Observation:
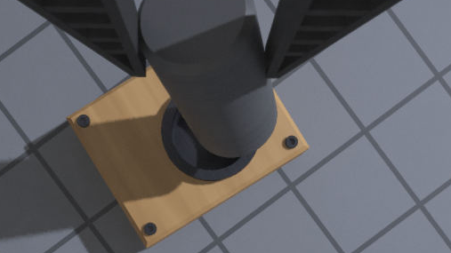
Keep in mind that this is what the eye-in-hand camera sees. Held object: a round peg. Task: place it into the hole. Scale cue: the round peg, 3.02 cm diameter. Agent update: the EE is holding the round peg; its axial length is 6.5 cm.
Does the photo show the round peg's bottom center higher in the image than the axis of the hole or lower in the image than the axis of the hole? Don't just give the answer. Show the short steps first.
Bottom at [234, 118], hole at [211, 130]
Gap along the axis ≈ 18.8 mm
Pushed straight in, it lands at [232, 128]
Its miss has a component of 1.6 px up in the image
Scale that way ≈ 2.6 px/mm
Offset = 1.6 / 2.6 = 0.6 mm
Answer: higher
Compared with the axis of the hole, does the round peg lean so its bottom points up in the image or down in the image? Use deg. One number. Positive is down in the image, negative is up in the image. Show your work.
Bottom at [234, 118]
50 mm back along its center line: [204, 45]
If it were straight, that would be at [245, 78]
The difference has a component of 35.9 px up in the image
At about 3.77 px/mm, that's 35.9 / 3.77 = 9.5 mm
Its upper end leans asin(9.5 / 50) = 11° that way, so its bottom points down in the image
Answer: 11
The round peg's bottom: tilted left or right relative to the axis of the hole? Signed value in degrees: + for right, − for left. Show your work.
Bottom at [234, 118]
50 mm back along its center line: [204, 45]
If it were straight, that would be at [245, 78]
The difference has a component of 40.1 px left
At about 3.78 px/mm, that's 40.1 / 3.78 = 10.6 mm
Its upper end leans asin(10.6 / 50) = 12° that way, so its bottom points right
Answer: 12
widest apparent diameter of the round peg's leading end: 75 px
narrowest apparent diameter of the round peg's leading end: 68 px
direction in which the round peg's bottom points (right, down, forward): [0.21, 0.19, 0.96]
